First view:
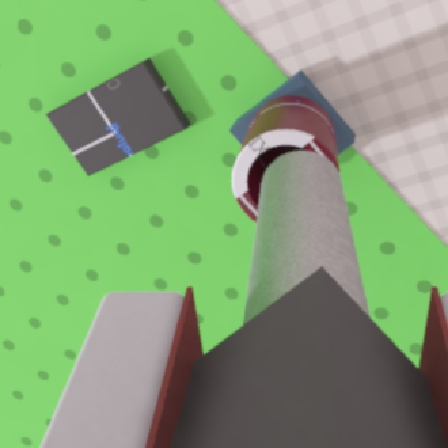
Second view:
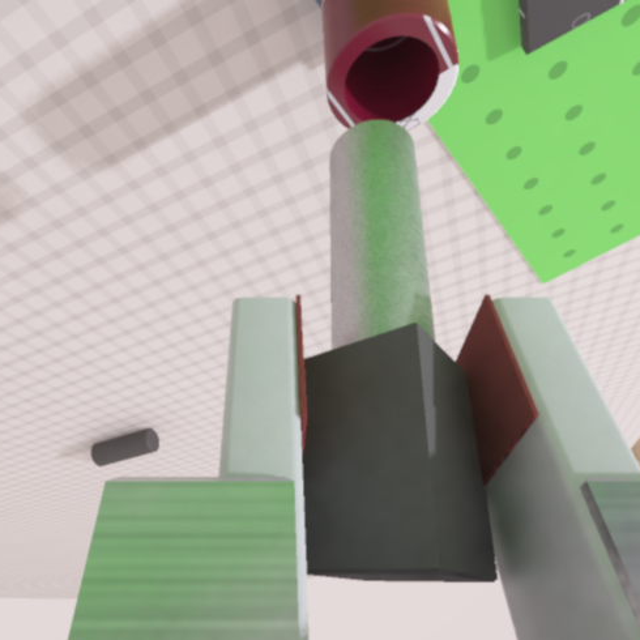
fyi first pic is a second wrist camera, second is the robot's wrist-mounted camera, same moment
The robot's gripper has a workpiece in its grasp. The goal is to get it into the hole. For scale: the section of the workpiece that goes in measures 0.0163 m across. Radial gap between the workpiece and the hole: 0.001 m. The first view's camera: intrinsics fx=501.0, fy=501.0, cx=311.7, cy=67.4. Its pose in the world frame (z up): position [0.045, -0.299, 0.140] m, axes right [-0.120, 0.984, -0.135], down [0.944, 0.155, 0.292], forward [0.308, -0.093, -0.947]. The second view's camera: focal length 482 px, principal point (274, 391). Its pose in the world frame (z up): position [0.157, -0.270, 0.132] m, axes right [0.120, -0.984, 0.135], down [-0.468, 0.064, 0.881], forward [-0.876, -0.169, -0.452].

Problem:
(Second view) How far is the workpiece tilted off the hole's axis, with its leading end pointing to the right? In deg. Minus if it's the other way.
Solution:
+1

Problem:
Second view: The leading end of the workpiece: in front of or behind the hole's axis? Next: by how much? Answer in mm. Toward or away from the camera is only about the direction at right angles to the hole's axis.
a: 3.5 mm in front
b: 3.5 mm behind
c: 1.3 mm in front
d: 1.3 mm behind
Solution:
b

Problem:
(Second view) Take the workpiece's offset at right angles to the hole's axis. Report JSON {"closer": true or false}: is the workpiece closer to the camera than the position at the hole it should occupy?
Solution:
{"closer": false}

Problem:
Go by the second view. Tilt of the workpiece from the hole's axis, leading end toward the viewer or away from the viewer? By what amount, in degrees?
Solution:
Away, 3°

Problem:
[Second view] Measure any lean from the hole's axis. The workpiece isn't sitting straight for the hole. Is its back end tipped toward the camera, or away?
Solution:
Toward

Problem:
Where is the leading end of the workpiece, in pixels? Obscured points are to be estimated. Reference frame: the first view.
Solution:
(301, 184)

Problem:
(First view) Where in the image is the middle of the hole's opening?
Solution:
(286, 182)

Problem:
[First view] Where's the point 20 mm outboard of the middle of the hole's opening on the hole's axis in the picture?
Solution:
(280, 225)

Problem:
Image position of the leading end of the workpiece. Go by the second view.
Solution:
(371, 152)

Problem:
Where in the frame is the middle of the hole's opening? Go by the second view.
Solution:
(390, 84)

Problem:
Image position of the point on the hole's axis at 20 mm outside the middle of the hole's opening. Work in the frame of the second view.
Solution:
(400, 162)

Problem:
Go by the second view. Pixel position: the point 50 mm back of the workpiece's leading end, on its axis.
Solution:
(384, 385)

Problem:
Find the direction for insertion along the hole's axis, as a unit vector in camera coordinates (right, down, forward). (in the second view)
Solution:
[0.00, -0.94, 0.35]

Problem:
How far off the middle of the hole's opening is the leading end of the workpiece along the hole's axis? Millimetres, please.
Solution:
12.2 mm

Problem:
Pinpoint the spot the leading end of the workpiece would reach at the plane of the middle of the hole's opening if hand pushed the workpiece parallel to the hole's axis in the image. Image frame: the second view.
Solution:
(366, 106)

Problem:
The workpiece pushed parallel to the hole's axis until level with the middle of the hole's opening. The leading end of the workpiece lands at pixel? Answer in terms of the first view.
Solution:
(302, 162)

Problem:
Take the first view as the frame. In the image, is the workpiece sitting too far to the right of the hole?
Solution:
Yes
